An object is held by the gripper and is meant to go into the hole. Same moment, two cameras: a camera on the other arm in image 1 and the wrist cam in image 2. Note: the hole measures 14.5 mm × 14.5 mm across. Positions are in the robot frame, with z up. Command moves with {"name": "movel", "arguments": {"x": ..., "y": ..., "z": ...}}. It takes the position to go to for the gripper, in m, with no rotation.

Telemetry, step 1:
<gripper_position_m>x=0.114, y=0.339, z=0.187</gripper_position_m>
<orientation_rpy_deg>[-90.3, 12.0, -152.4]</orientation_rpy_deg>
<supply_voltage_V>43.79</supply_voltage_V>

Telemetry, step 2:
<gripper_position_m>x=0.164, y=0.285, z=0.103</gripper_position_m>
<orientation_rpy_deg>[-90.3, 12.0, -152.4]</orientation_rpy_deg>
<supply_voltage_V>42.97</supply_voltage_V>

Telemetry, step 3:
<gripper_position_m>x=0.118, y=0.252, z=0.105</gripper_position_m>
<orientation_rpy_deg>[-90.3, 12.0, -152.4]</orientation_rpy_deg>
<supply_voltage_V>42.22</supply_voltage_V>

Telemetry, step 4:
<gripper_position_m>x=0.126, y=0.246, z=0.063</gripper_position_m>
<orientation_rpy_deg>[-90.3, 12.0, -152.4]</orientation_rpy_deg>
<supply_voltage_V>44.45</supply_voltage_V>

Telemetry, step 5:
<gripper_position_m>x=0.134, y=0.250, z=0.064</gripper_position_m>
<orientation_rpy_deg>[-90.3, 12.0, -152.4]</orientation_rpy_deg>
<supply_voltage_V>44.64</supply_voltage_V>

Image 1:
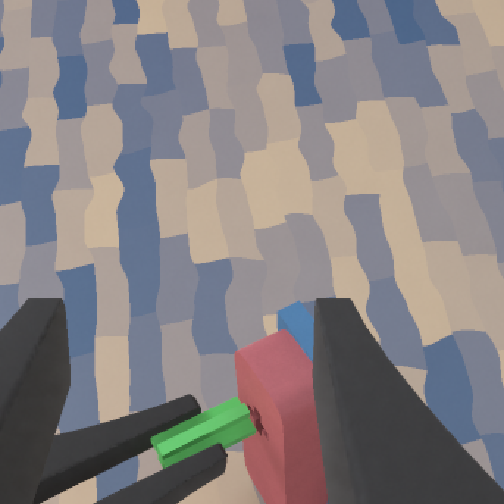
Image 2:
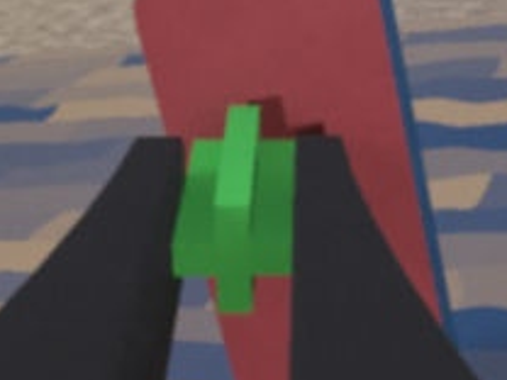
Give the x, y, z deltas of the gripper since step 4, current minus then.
x=0.008, y=0.004, z=0.001
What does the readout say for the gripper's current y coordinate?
0.250
